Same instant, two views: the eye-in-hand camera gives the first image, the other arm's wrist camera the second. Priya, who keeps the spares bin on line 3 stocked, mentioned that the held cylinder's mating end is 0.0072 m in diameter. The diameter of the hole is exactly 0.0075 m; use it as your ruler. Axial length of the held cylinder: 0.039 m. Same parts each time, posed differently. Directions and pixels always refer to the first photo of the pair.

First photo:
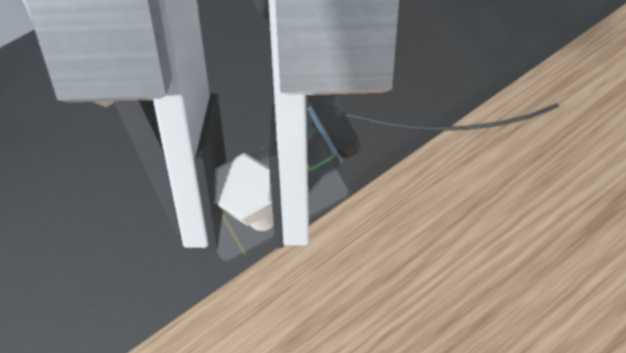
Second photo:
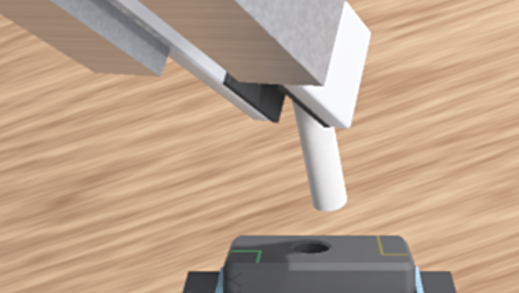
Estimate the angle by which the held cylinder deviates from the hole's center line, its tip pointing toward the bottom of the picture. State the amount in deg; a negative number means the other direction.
21.2
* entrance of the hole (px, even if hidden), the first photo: (278,199)
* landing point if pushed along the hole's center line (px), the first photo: (265,205)

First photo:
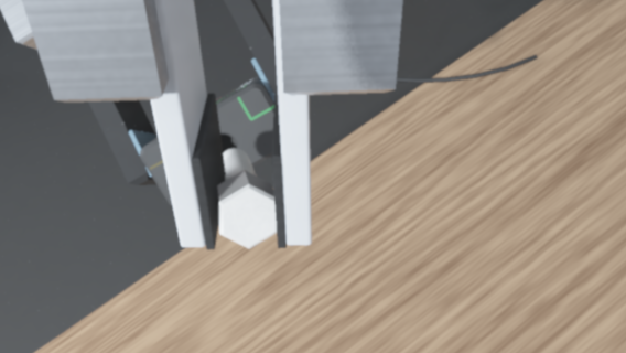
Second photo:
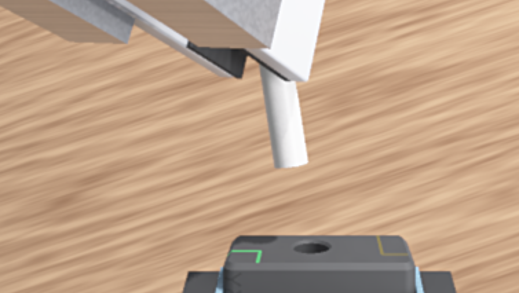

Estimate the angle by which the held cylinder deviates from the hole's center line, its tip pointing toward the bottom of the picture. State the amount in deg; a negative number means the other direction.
0.1
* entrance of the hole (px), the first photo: (222,148)
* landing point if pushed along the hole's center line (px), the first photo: (241,148)
